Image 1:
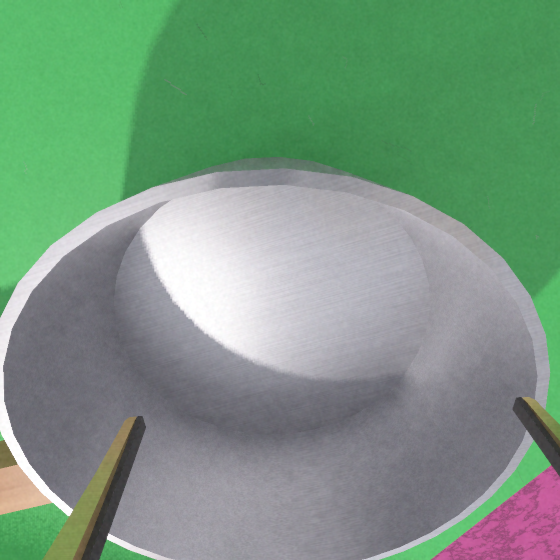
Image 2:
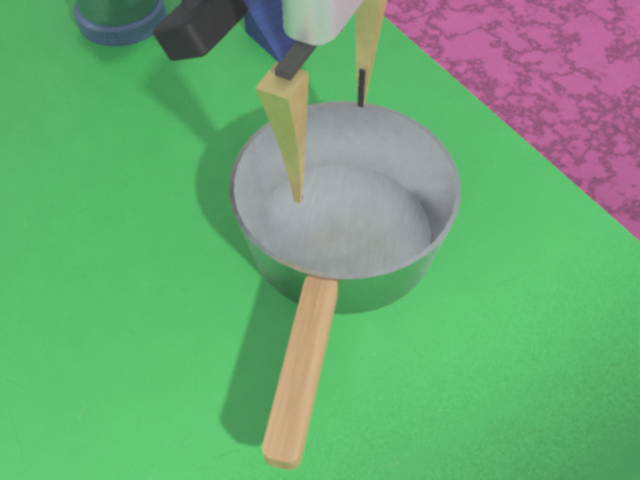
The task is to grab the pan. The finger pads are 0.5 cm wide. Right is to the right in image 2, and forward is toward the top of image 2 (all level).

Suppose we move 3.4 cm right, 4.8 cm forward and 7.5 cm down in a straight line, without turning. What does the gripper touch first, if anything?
The pan
